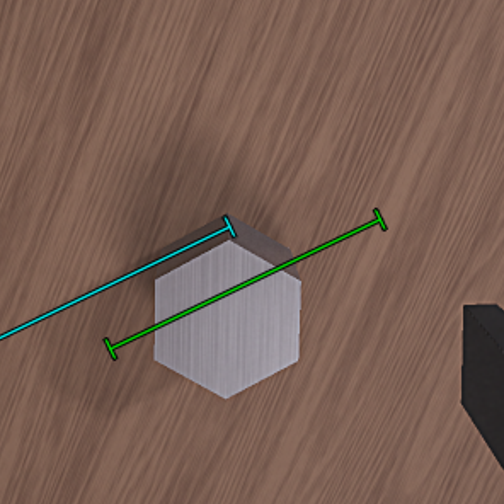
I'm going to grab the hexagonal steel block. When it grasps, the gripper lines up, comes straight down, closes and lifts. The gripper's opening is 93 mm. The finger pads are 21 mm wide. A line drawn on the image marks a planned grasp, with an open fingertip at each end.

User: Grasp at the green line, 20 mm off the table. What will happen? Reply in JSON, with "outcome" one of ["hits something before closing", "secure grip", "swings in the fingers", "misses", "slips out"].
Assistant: {"outcome": "secure grip"}
